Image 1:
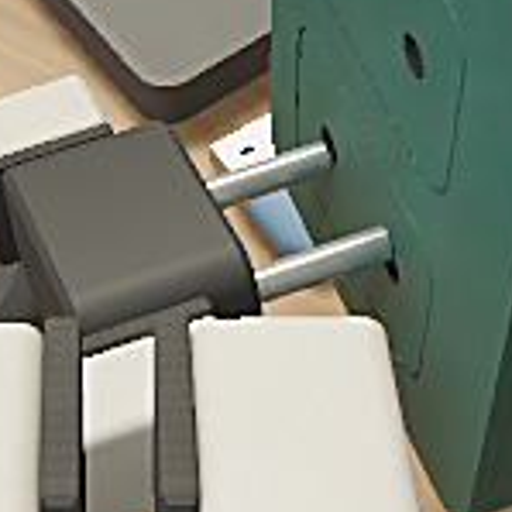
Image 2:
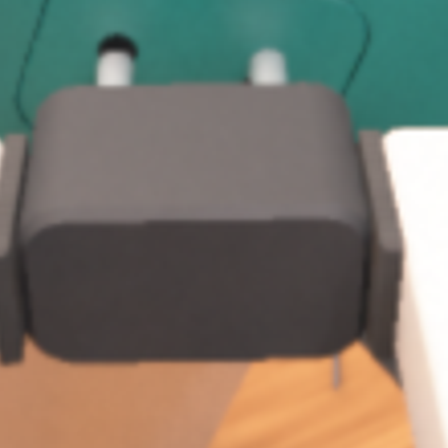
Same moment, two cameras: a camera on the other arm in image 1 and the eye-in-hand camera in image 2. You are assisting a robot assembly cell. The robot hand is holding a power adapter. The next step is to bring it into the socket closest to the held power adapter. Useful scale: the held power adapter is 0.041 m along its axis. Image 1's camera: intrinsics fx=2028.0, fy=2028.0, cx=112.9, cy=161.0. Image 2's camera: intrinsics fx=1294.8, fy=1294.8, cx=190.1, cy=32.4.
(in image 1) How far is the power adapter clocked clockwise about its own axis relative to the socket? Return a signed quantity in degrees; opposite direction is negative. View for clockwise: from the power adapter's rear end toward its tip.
-19

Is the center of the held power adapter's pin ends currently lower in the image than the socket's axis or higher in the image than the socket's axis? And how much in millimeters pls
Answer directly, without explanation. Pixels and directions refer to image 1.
higher, 0.7 mm

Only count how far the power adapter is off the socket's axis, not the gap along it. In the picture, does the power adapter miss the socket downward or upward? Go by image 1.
It misses upward in the picture.

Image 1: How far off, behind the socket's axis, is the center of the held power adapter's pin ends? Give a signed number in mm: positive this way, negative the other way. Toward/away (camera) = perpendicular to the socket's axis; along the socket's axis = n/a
-1.0

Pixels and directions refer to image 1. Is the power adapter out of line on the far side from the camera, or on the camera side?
On the camera side, 1.0 mm.
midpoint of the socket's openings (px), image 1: (358,203)
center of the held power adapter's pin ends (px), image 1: (357,197)
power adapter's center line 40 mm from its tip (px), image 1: (52,300)
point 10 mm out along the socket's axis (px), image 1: (284,228)
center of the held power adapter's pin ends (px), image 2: (191,63)
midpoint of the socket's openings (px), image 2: (189,70)
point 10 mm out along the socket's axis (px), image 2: (190,117)
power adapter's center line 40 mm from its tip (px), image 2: (195,289)
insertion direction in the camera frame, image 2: [-0.01, -0.54, 0.84]
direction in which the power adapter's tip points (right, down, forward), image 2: [-0.01, -0.54, 0.84]
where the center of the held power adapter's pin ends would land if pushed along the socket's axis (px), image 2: (191,62)
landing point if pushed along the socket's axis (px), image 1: (358,197)
